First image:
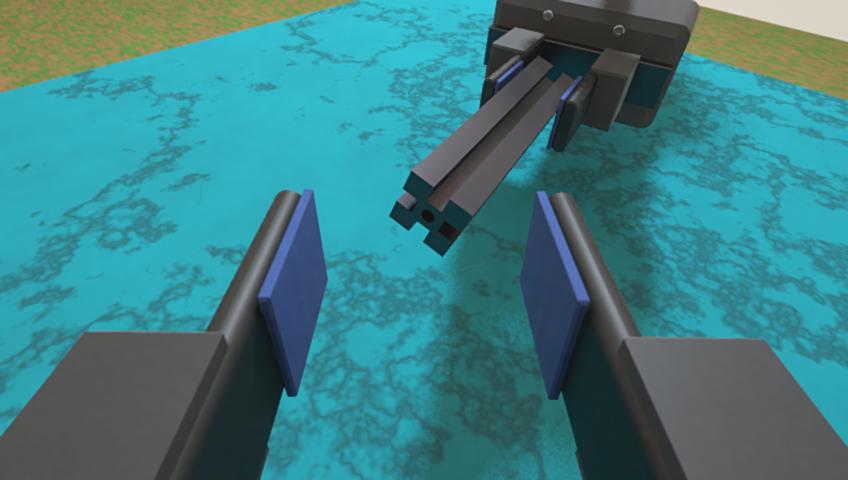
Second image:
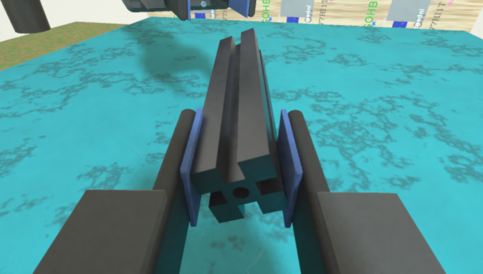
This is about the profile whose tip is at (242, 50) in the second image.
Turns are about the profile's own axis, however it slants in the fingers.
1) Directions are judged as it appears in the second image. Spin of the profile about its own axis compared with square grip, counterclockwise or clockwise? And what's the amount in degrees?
counterclockwise, 20°
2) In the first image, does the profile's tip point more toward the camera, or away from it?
toward
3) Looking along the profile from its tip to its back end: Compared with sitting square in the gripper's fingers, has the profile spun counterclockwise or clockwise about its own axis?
clockwise
